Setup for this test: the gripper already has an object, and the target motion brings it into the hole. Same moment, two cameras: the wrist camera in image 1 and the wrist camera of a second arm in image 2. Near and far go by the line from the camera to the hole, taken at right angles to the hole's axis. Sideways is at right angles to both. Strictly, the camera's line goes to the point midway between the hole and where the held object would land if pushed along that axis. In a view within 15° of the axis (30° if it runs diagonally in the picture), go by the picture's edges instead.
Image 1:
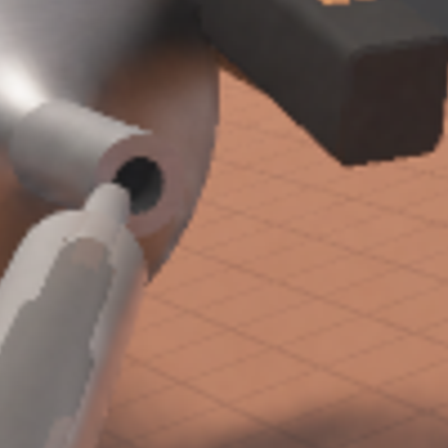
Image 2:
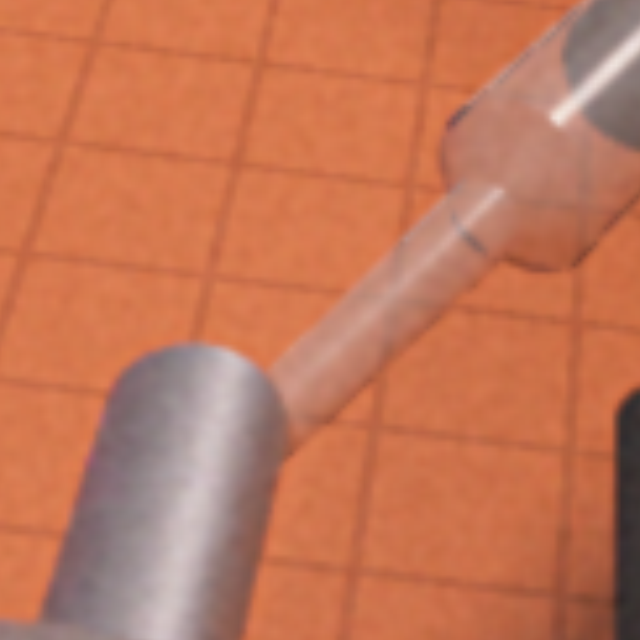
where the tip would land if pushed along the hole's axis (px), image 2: (261, 441)
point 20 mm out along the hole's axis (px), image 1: (244, 232)
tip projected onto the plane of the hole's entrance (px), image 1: (105, 202)

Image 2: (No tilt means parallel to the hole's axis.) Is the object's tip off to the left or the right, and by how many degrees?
The left, 27°

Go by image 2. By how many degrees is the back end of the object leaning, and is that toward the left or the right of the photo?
27°, toward the right.
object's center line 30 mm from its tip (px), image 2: (616, 93)
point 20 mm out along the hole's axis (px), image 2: (269, 149)
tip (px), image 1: (110, 204)
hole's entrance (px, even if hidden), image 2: (196, 422)
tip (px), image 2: (264, 428)
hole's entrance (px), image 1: (138, 185)
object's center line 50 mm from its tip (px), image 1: (20, 417)
